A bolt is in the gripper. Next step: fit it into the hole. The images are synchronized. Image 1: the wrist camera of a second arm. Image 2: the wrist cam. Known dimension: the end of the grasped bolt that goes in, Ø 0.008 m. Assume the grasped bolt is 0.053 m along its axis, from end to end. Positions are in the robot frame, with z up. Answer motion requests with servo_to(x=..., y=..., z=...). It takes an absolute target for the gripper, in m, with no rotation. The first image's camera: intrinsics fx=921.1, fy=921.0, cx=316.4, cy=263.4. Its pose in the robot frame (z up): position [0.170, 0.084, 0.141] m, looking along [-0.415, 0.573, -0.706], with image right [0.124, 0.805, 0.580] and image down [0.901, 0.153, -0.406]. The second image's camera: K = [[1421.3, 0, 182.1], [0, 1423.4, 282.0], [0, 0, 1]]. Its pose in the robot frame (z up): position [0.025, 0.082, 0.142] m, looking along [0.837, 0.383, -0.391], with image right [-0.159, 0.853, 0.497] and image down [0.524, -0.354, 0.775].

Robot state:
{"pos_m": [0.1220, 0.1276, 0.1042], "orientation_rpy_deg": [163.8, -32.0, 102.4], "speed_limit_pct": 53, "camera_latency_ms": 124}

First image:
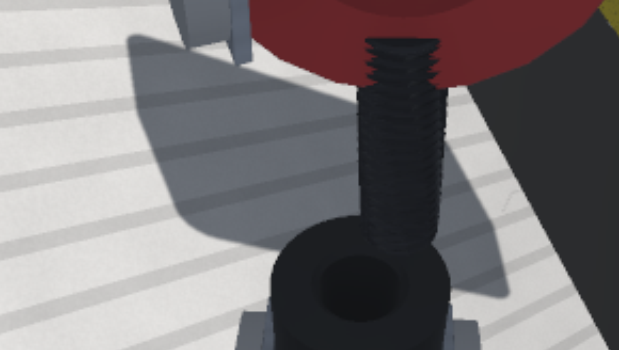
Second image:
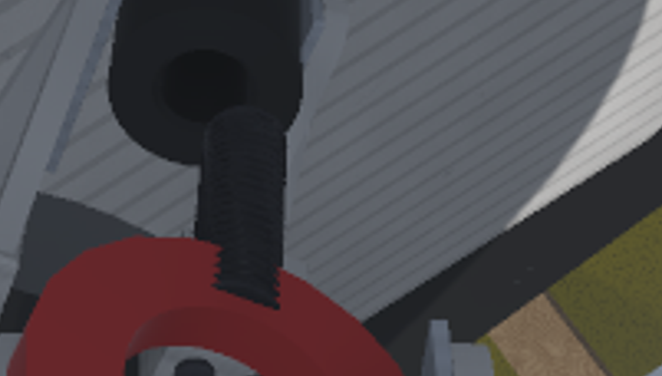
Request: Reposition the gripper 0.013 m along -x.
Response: servo_to(x=0.1090, y=0.1276, z=0.1042)
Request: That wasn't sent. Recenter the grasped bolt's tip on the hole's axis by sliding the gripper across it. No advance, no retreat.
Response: servo_to(x=0.1229, y=0.1242, z=0.1021)
